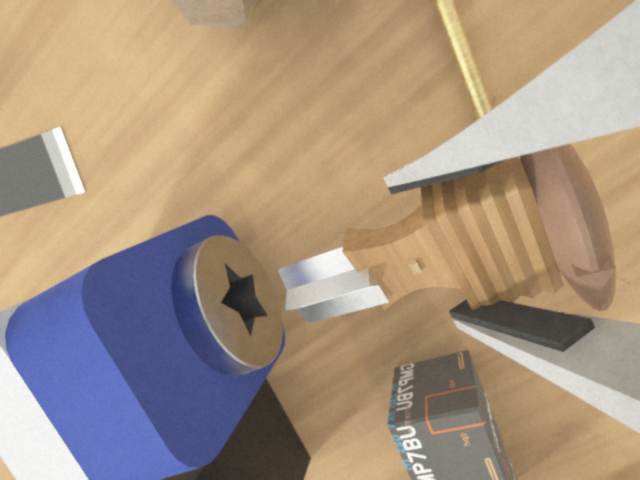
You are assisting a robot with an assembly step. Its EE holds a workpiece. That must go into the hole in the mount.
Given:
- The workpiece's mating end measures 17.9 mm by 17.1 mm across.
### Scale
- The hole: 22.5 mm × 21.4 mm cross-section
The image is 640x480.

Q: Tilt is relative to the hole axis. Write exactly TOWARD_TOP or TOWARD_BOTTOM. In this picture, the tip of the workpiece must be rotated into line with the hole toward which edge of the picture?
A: TOWARD_BOTTOM
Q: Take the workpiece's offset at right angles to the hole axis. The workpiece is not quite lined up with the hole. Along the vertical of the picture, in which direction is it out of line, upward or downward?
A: Downward
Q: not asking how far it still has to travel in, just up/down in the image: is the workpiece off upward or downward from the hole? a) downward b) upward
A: a
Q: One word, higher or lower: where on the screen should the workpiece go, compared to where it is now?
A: higher
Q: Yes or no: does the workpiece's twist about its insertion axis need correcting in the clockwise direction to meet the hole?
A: Yes
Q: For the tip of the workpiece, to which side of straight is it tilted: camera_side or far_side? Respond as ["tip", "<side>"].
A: ["tip", "far_side"]
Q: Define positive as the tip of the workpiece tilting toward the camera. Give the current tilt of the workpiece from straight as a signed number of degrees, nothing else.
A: -6.4
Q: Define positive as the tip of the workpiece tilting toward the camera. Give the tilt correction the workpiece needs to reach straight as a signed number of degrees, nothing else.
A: 6.4
